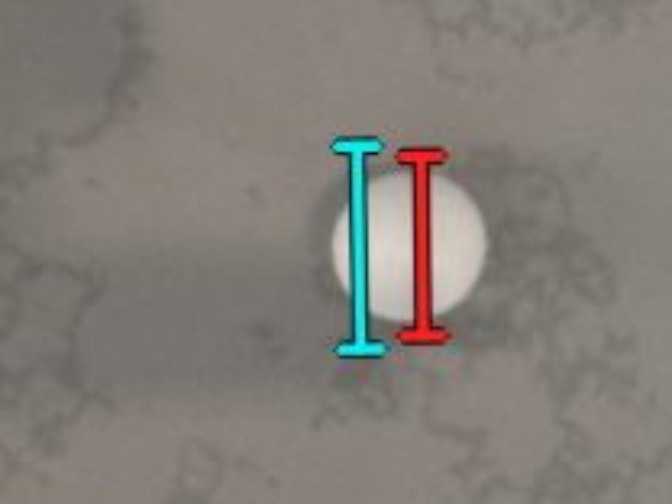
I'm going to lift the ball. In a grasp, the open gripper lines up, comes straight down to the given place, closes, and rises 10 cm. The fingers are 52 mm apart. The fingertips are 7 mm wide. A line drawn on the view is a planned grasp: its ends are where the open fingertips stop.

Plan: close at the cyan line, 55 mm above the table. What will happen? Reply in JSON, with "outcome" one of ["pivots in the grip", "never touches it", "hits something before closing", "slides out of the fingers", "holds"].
{"outcome": "never touches it"}
